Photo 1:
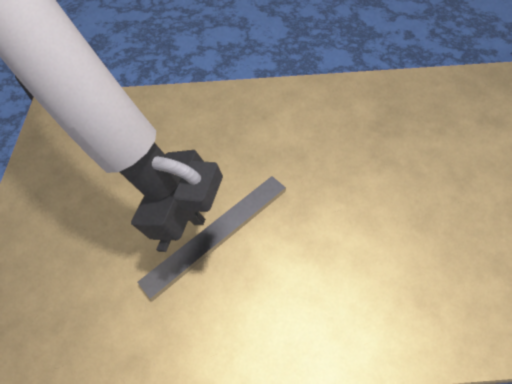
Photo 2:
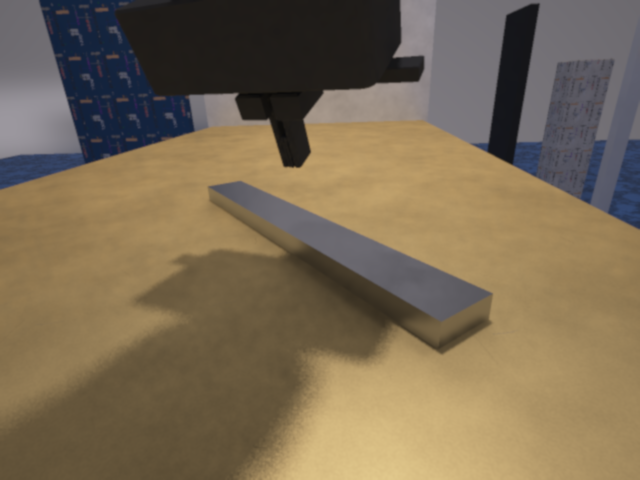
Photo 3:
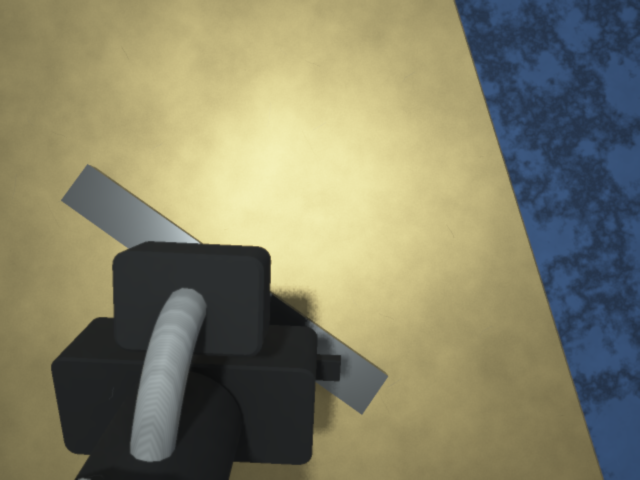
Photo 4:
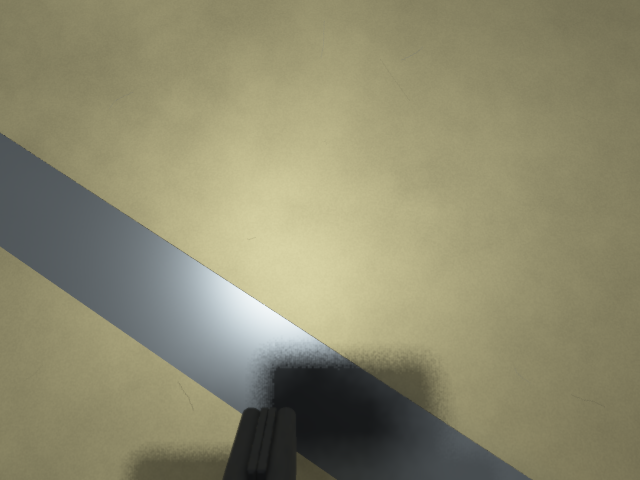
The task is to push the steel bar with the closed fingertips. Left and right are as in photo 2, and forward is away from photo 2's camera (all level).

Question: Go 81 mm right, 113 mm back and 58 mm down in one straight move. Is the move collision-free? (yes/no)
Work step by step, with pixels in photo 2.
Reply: Path of the gripper's tip: [297, 159] to [535, 393]
Height above the table: 54 mm to -4 mm
After 100 mm, a finger hits the steel bar at [425, 302].
Answer: no
